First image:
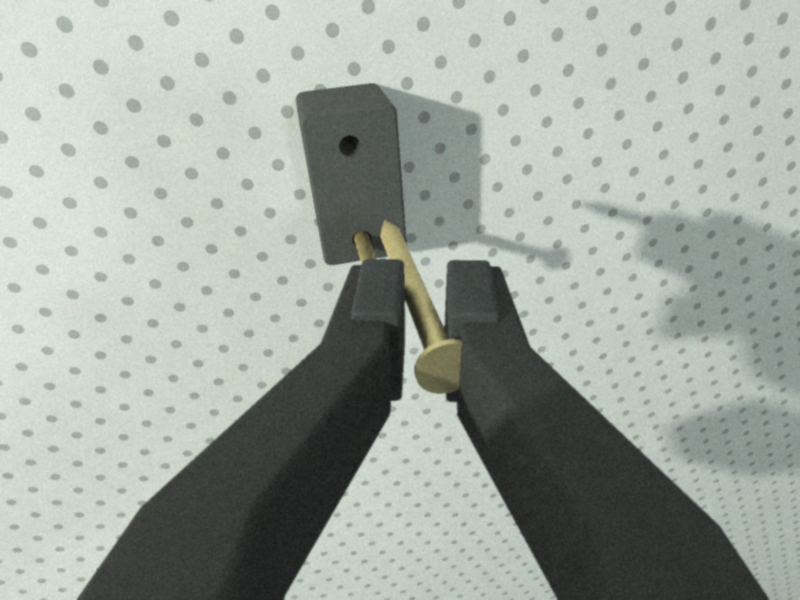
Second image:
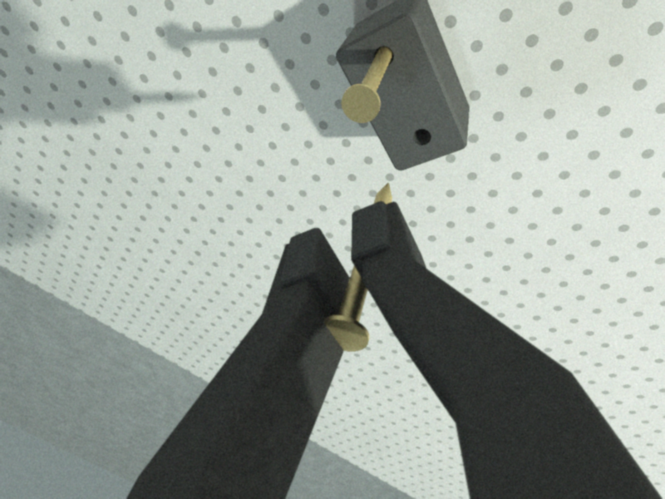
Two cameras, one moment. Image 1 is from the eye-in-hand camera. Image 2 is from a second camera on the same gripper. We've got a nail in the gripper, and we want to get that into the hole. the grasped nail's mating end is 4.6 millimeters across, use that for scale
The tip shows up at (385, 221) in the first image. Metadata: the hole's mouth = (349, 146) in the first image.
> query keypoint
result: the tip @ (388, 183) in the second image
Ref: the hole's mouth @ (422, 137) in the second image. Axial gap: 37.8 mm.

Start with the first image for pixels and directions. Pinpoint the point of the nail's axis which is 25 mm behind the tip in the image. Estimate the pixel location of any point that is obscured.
(407, 274)
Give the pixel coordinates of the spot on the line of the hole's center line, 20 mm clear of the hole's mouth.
(359, 169)
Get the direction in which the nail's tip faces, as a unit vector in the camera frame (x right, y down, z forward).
[-0.20, -0.54, 0.82]
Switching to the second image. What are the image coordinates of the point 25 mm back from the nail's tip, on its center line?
(371, 240)
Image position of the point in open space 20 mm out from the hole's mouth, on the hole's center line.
(415, 167)
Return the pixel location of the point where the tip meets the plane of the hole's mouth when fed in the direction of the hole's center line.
(405, 123)
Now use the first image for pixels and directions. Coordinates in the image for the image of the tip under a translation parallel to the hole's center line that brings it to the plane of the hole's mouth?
(362, 168)
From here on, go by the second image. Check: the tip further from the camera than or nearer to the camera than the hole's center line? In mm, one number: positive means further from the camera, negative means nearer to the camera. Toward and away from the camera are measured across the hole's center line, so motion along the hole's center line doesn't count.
-3.8
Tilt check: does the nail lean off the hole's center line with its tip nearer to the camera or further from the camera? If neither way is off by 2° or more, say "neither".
neither
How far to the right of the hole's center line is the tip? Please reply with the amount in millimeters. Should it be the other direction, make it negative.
-6.6
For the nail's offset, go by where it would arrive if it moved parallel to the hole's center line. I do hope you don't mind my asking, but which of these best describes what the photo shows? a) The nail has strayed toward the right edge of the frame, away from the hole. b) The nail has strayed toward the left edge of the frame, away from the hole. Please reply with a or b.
b
